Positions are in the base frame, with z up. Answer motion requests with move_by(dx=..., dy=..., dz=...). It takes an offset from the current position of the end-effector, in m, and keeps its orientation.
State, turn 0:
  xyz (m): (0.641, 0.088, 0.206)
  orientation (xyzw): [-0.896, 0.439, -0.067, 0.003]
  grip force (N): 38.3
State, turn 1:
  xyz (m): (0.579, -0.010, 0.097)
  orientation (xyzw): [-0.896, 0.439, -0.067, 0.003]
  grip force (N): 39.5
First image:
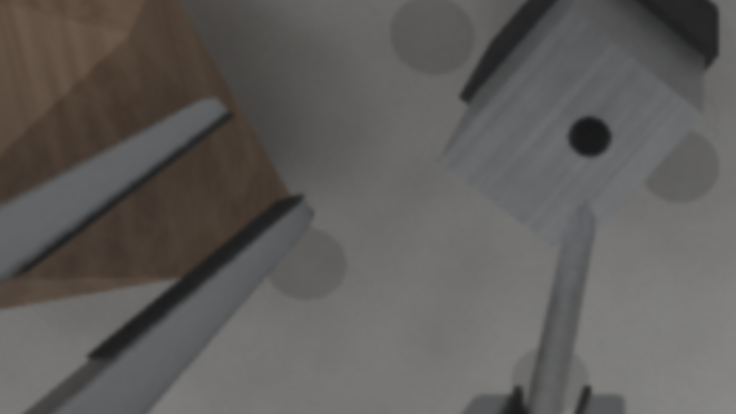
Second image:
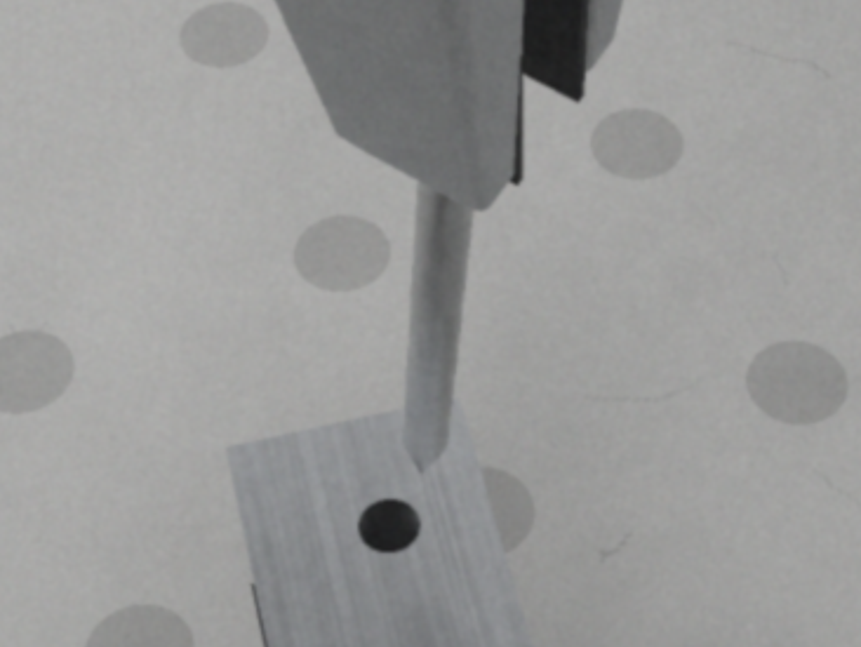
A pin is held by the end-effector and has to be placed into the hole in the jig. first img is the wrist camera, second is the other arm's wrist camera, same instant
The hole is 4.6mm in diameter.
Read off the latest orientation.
[-0.896, 0.439, -0.067, 0.003]
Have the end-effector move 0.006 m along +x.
move_by(dx=0.006, dy=0.000, dz=0.000)
